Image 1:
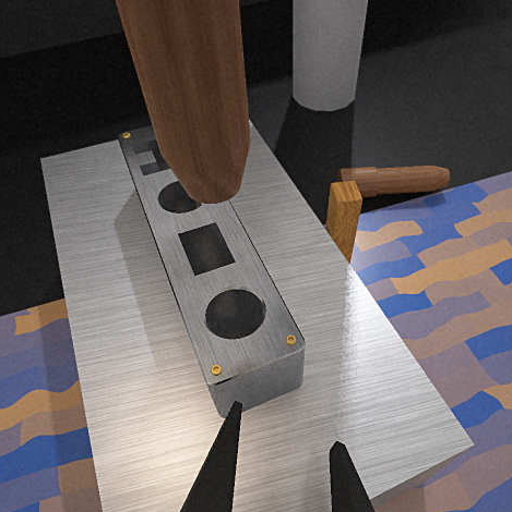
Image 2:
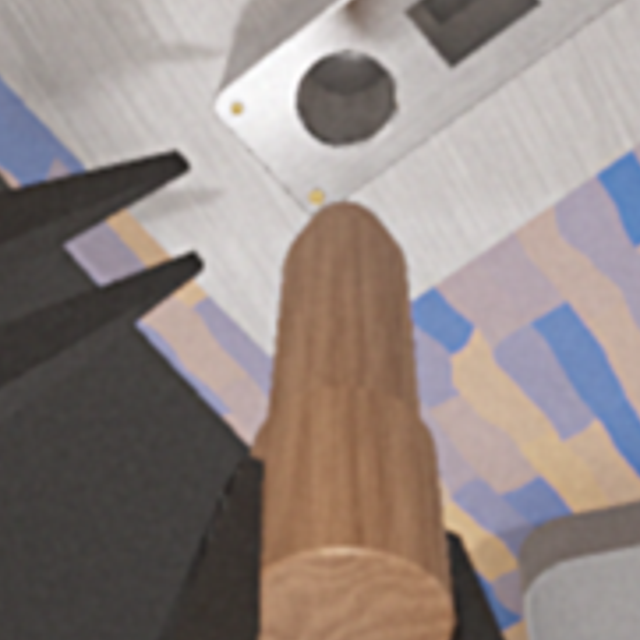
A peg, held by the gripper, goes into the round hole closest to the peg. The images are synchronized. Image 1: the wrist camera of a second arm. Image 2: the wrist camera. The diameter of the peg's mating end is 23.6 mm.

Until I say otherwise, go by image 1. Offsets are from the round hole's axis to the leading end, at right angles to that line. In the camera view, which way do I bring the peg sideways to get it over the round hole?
To the left
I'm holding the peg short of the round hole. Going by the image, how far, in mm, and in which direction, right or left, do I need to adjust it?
1 mm, left
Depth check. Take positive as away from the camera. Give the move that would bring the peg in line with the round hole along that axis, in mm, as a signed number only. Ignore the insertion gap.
+1
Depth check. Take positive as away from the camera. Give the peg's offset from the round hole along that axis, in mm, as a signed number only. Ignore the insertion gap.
-1
